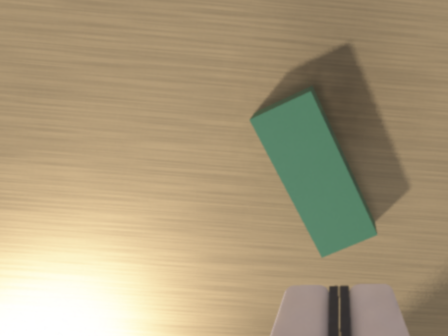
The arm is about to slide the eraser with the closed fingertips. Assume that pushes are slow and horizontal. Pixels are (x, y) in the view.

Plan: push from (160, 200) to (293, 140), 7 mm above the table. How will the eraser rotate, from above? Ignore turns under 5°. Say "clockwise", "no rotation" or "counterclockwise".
clockwise
